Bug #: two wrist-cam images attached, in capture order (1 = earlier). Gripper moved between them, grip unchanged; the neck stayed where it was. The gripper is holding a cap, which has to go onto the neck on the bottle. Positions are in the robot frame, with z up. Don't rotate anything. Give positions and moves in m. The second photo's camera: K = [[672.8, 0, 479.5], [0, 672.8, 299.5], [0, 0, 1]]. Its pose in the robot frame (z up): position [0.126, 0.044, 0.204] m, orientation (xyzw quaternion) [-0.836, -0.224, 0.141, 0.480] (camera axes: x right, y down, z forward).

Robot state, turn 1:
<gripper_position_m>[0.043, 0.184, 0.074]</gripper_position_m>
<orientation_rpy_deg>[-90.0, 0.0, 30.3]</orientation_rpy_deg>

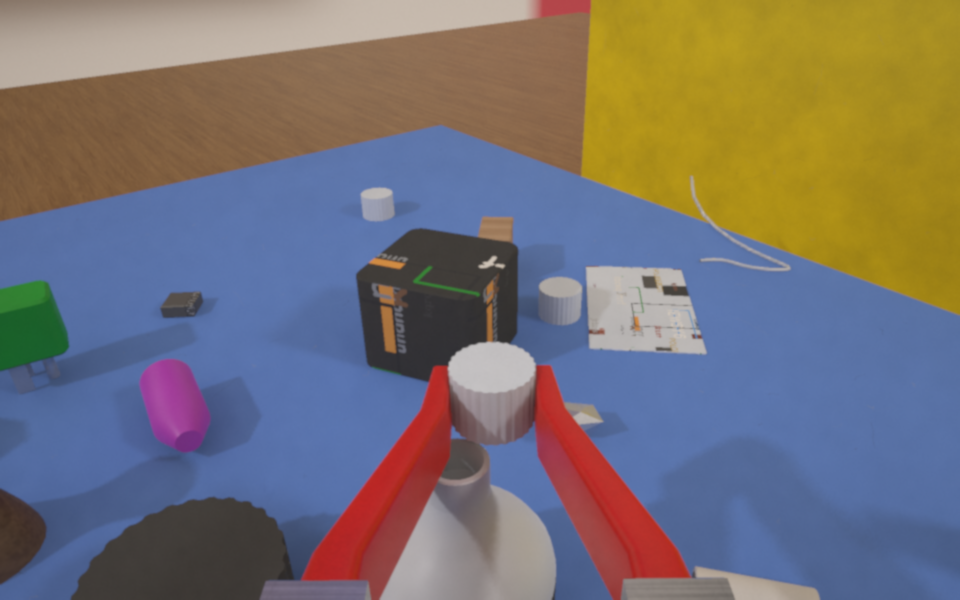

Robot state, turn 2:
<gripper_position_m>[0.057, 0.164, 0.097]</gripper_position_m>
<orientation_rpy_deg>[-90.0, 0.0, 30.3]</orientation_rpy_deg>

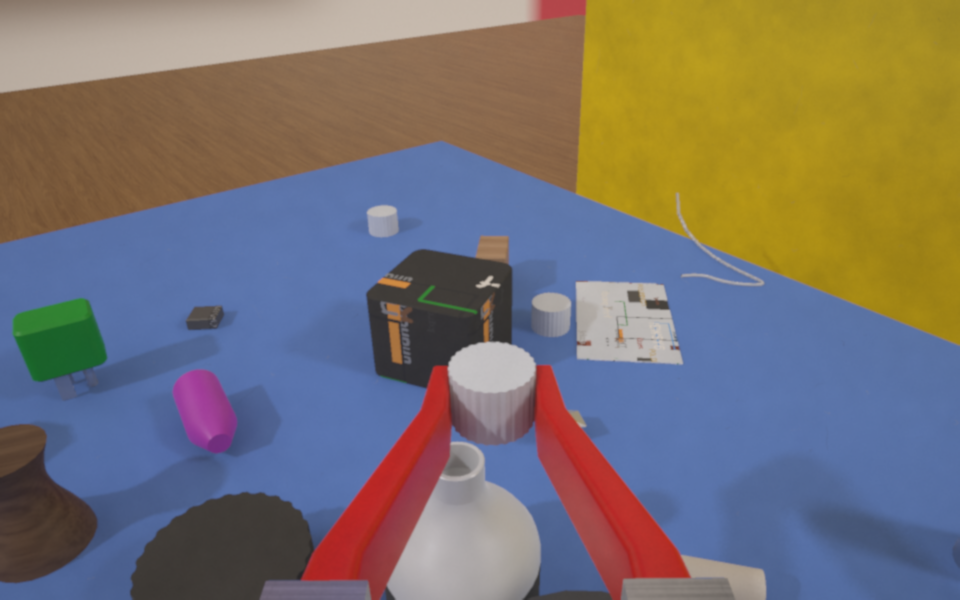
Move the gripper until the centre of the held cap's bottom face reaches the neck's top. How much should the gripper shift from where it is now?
[-0.015, 0.005, -0.026]
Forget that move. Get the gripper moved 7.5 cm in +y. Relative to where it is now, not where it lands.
[0.000, 0.075, 0.000]
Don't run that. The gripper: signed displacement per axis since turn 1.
[0.014, -0.020, 0.023]
